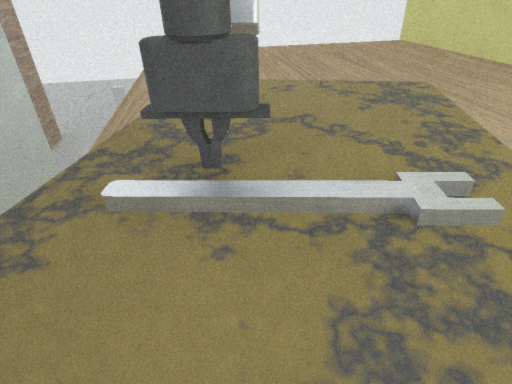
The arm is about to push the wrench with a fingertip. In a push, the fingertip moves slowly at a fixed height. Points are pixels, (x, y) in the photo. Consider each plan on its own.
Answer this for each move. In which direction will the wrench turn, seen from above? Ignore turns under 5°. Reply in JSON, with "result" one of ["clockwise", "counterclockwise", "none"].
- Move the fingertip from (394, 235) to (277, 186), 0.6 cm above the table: {"result": "none"}
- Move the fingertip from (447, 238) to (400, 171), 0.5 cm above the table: {"result": "counterclockwise"}
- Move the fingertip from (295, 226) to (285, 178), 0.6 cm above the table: {"result": "clockwise"}
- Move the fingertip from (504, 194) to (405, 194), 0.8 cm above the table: {"result": "none"}
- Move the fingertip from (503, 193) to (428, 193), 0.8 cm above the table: {"result": "none"}
